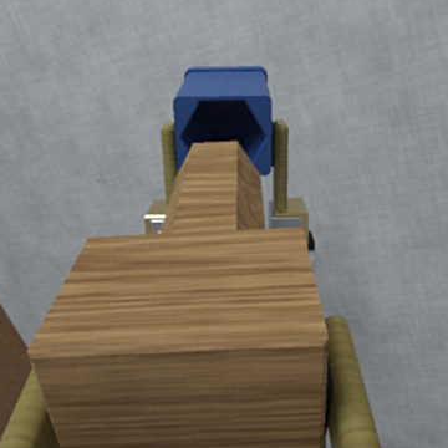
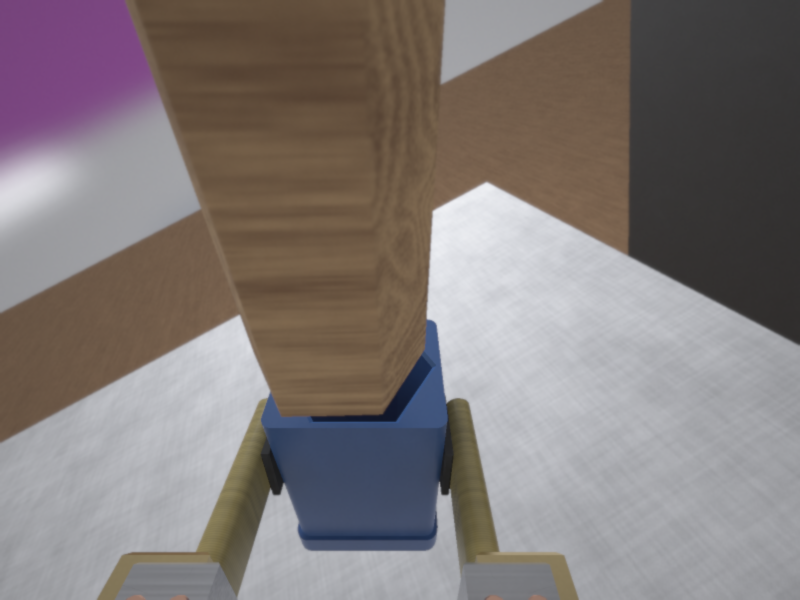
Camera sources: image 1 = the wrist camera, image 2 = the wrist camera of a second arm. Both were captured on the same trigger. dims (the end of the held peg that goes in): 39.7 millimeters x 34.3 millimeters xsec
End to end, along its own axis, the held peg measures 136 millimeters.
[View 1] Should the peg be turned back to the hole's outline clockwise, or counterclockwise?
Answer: clockwise
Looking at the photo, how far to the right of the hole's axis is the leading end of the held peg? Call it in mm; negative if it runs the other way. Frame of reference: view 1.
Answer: -0.8
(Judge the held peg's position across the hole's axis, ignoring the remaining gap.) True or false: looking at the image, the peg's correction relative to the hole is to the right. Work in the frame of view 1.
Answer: True
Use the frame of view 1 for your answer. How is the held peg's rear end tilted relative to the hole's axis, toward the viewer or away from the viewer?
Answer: Away
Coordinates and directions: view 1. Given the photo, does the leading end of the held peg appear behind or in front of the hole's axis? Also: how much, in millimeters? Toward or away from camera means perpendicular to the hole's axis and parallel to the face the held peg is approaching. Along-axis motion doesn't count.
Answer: Behind, 13.1 mm
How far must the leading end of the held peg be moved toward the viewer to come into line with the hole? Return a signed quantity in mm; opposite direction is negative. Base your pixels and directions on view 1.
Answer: +13.1
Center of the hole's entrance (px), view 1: (223, 137)
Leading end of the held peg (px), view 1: (218, 177)
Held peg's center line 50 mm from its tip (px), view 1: (212, 232)
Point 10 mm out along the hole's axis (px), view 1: (222, 144)
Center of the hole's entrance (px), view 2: (360, 365)
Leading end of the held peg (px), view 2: (339, 351)
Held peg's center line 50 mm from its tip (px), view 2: (305, 120)
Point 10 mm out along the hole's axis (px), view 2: (357, 340)
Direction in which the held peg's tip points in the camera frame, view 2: [0.00, 0.77, 0.64]
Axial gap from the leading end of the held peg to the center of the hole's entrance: 19.0 mm
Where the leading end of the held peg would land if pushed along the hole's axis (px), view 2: (346, 402)
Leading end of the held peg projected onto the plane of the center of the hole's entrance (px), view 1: (219, 162)
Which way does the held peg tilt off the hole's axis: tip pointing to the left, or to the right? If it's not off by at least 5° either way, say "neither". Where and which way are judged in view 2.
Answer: neither
